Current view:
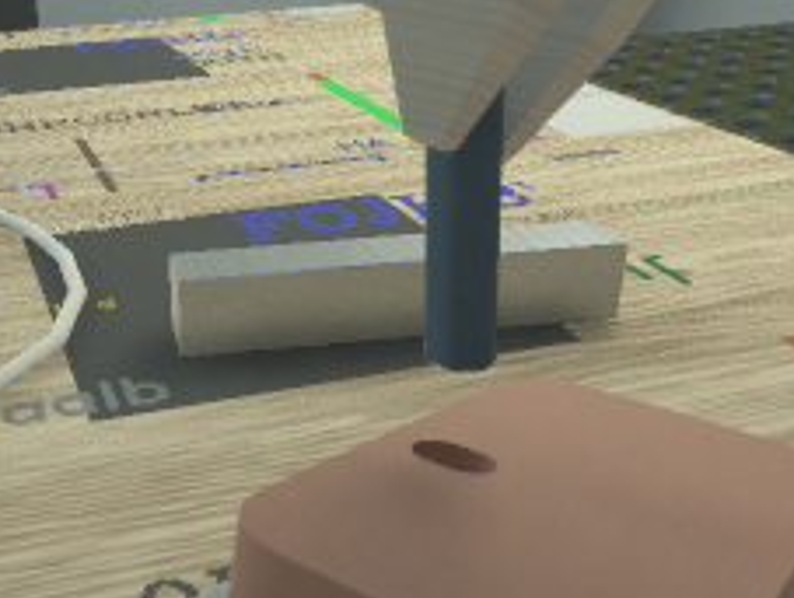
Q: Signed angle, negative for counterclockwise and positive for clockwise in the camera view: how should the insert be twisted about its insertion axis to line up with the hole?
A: -29°
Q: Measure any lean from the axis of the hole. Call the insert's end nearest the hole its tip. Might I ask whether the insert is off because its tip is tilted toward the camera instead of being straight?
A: No
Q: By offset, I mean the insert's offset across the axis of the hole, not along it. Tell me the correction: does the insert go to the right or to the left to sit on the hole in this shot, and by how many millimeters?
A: To the right, 2.1 millimeters
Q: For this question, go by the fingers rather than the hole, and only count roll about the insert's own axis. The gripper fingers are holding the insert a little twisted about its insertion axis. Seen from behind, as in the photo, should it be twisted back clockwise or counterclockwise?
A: Counterclockwise
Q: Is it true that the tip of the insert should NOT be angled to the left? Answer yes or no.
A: no
